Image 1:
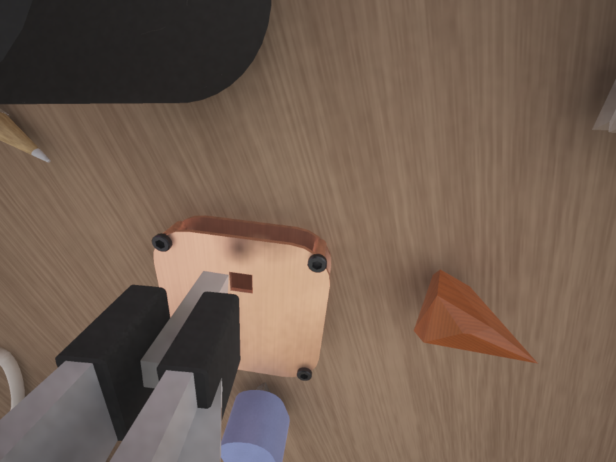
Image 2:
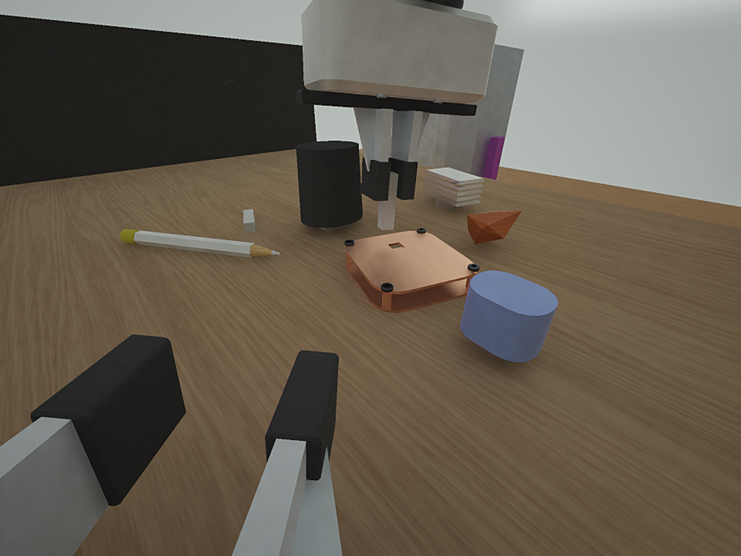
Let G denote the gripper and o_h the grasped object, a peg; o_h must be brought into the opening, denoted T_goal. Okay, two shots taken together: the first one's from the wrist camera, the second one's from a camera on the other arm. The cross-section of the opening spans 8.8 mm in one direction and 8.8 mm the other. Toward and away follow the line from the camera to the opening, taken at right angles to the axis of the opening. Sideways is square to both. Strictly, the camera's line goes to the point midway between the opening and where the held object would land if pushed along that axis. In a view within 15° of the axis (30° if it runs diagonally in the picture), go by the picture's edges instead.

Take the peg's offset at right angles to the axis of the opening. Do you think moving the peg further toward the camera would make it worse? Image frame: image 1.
Yes
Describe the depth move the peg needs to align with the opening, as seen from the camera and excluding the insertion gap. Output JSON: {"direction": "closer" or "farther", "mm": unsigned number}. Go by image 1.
{"direction": "farther", "mm": 4.6}
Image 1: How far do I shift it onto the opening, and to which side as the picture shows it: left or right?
7.7 mm to the right
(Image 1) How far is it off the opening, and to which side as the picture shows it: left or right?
7.7 mm to the left
